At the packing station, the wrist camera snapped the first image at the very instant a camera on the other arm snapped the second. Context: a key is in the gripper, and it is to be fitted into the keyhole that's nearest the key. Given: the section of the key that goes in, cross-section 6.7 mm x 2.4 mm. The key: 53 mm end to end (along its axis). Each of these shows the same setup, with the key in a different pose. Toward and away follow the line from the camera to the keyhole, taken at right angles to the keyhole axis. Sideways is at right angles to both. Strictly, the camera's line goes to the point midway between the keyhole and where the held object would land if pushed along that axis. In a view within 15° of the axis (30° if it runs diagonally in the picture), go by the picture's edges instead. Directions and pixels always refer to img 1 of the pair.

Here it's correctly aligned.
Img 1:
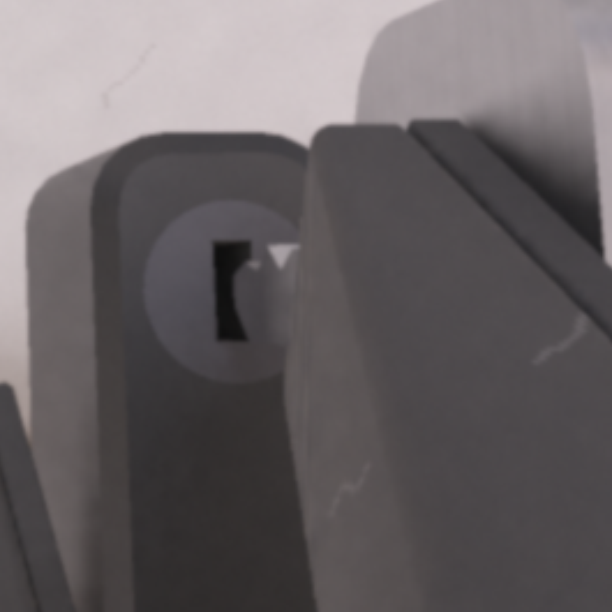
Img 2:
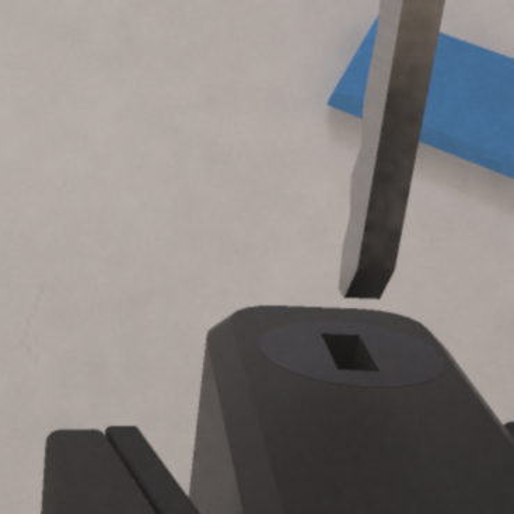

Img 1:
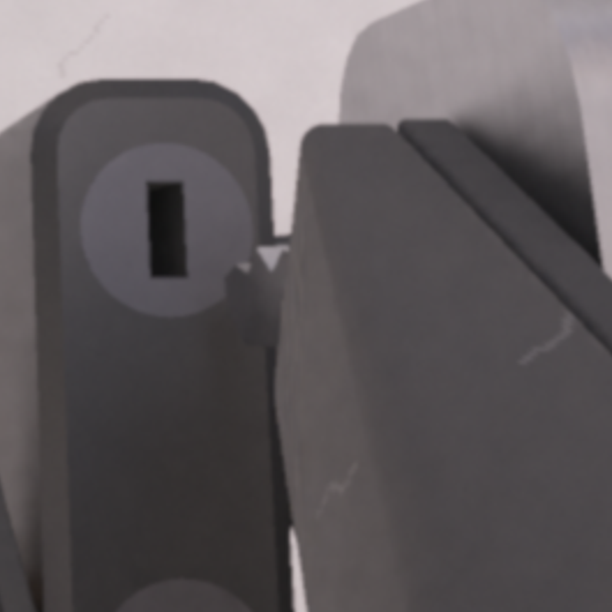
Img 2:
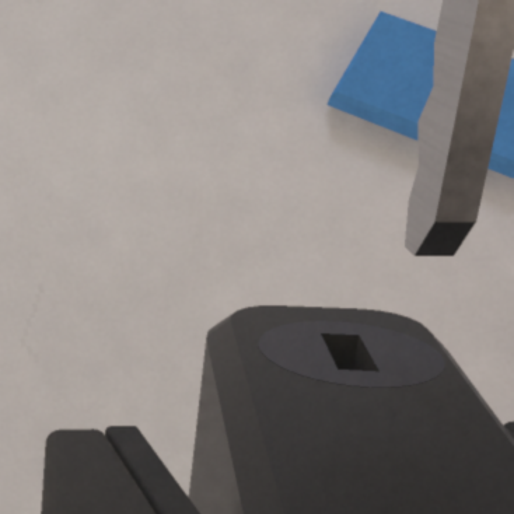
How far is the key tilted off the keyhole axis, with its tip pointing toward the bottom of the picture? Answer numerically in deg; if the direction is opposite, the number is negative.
0.0
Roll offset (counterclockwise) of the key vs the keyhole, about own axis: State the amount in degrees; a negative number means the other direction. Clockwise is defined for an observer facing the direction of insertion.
+3.4
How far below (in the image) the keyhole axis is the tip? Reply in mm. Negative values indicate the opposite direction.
+4.6

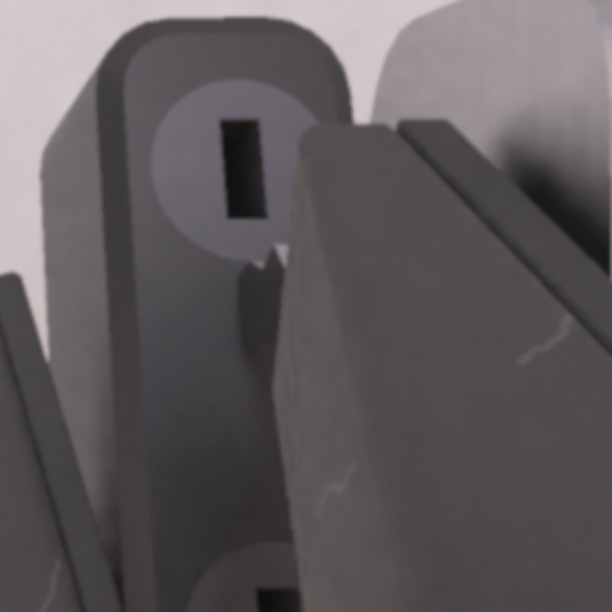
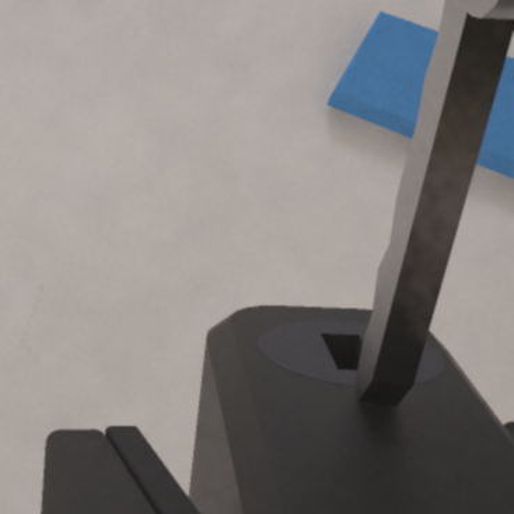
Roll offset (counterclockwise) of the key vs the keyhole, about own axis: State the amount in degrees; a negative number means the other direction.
-4.2
